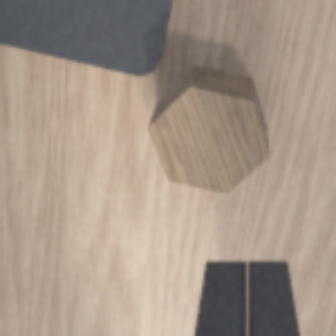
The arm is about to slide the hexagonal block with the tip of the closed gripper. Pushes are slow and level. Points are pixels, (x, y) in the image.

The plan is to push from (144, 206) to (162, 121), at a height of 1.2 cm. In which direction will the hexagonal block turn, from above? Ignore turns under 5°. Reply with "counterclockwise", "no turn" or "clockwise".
clockwise
